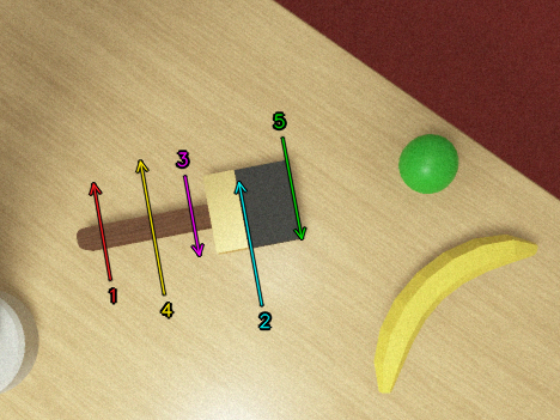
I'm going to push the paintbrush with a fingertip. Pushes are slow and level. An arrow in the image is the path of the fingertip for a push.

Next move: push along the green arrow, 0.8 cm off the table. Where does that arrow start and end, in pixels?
From (282, 138) to (301, 238)

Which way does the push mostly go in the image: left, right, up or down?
down

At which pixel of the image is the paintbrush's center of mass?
(216, 214)

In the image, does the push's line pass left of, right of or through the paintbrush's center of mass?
Right of it

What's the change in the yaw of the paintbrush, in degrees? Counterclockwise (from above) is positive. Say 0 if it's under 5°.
-35
